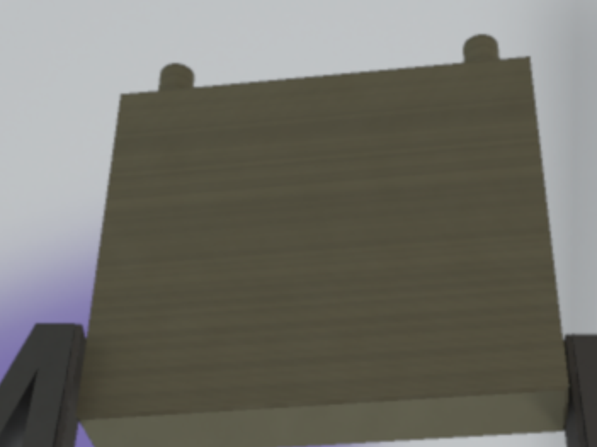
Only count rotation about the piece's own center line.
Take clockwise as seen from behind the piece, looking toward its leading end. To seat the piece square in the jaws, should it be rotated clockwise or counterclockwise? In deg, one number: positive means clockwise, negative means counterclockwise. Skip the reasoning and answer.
8.4
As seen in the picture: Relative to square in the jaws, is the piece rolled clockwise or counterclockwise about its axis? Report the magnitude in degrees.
8.4 deg counterclockwise
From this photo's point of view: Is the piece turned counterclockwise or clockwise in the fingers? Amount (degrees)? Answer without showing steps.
8.4 deg counterclockwise
